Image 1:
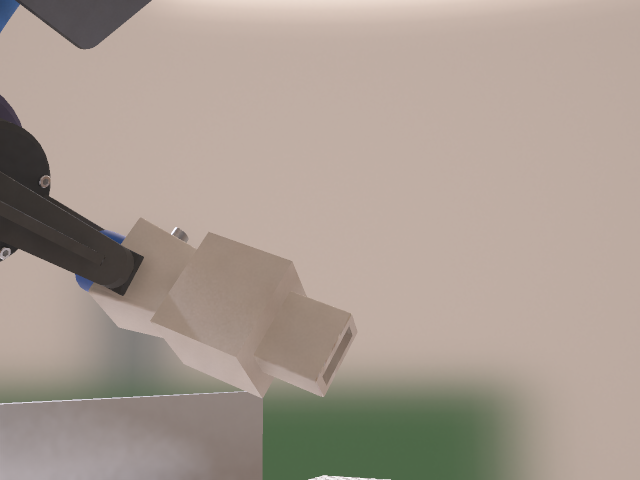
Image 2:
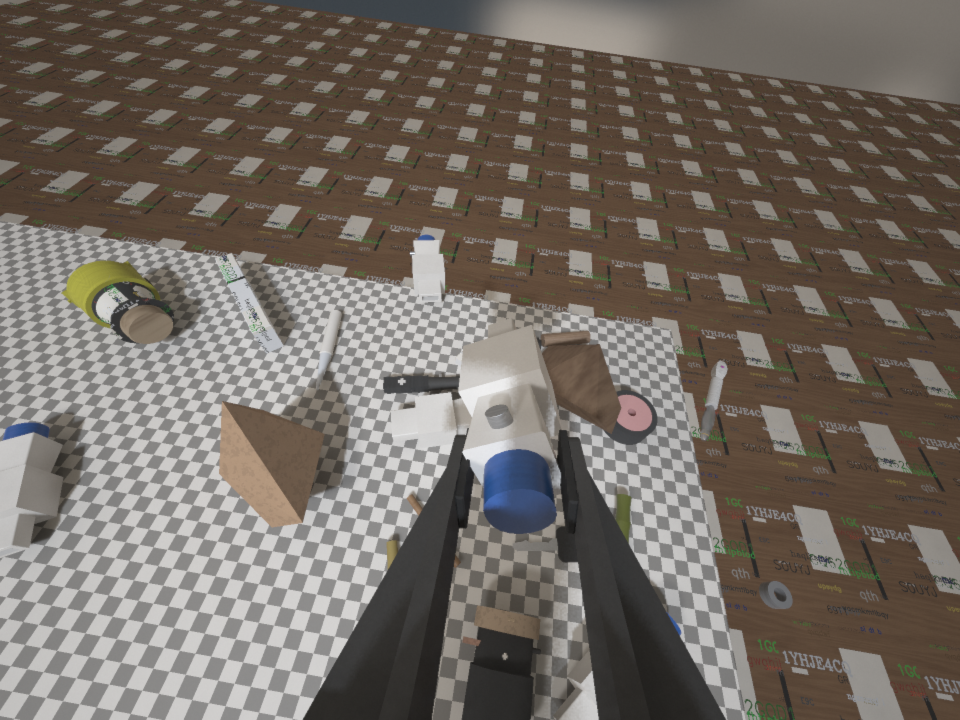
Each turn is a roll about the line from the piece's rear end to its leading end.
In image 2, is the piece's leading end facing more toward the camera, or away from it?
Away
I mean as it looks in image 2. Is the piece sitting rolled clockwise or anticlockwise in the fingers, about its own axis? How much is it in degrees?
17° anticlockwise
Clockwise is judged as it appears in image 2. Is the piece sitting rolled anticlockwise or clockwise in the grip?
Anticlockwise
